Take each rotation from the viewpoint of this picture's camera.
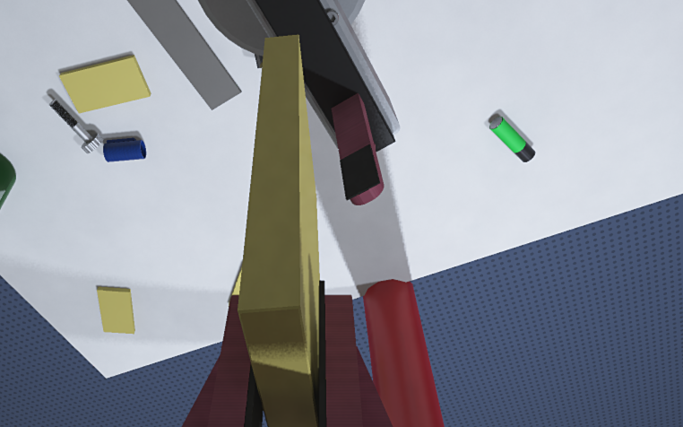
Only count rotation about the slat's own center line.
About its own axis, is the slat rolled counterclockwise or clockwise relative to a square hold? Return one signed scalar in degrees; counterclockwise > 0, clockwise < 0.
5

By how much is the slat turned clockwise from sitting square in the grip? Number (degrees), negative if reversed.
-5
